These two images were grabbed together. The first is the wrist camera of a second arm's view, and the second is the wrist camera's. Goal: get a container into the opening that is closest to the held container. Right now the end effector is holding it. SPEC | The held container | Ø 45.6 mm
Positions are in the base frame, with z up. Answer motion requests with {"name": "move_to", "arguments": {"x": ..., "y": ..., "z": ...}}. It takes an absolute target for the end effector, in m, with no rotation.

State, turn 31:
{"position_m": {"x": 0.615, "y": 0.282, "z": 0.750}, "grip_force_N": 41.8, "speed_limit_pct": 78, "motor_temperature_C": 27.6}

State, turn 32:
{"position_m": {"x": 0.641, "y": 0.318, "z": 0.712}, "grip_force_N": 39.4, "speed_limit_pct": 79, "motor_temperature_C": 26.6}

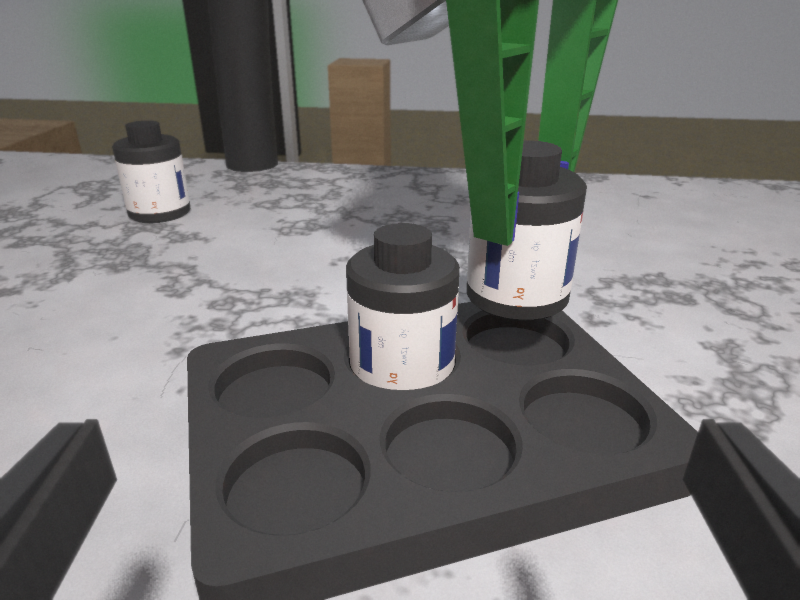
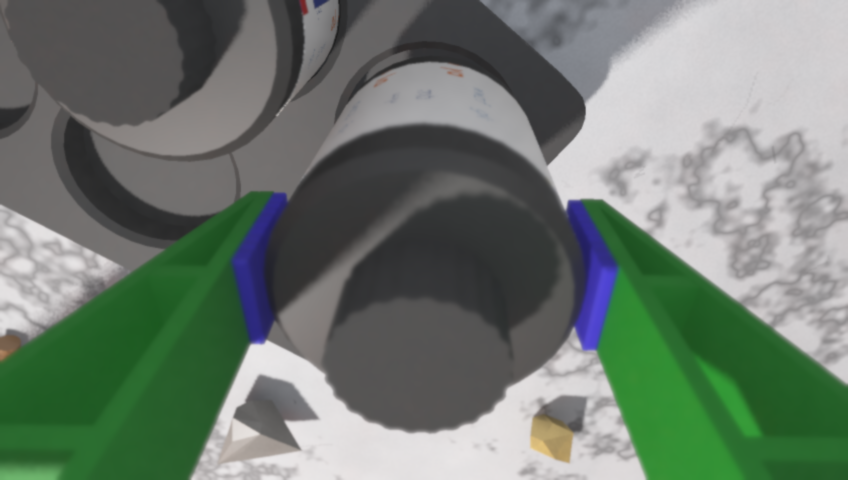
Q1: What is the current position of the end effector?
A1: {"x": 0.641, "y": 0.318, "z": 0.712}
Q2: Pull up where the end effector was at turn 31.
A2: {"x": 0.615, "y": 0.282, "z": 0.750}
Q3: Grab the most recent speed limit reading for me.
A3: 79%
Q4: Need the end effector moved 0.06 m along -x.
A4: {"name": "move_to", "arguments": {"x": 0.581, "y": 0.318, "z": 0.712}}
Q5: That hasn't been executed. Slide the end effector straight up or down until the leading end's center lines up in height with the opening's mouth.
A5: {"name": "move_to", "arguments": {"x": 0.641, "y": 0.318, "z": 0.694}}
